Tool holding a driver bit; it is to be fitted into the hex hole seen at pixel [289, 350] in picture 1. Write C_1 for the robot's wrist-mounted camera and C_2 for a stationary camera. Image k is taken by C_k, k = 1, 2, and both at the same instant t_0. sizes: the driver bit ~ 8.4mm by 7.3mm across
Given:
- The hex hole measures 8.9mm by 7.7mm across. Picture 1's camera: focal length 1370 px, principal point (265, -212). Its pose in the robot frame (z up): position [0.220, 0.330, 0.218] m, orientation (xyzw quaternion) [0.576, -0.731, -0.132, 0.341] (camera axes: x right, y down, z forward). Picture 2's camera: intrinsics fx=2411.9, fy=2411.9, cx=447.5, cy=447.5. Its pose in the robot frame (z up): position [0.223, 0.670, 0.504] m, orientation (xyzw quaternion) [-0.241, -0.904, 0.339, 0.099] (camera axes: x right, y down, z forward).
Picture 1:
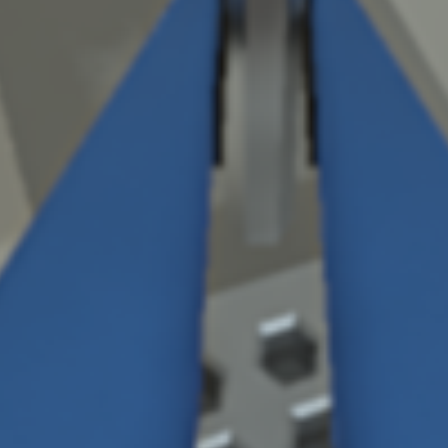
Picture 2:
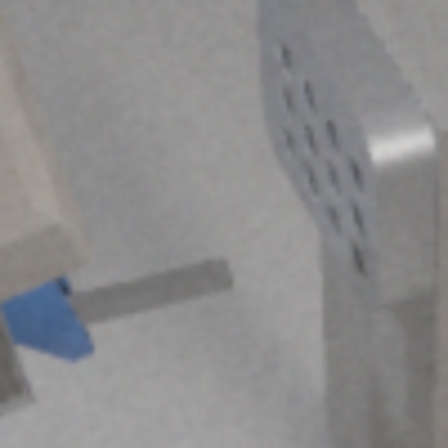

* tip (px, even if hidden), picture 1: (260, 219)
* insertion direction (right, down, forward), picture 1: [0.00, 0.78, 0.62]
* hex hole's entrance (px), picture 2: (332, 220)
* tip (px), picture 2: (227, 272)
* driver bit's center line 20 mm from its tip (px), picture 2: (142, 294)
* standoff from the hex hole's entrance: 26.7 mm
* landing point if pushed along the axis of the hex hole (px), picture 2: (337, 241)
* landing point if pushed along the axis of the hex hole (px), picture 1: (259, 331)
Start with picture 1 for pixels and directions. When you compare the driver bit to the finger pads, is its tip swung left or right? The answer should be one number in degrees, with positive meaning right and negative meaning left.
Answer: -0.9
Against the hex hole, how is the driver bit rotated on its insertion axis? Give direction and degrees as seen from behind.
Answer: Clockwise 20.3°
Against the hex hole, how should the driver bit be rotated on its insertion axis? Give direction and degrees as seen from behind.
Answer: Anticlockwise 20.3°
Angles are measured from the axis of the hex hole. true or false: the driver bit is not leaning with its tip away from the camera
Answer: false
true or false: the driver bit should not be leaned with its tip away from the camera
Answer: true
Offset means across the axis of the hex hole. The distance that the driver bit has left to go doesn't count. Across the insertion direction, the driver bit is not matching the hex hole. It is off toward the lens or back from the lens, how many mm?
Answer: Back from the lens, 2.6 mm.
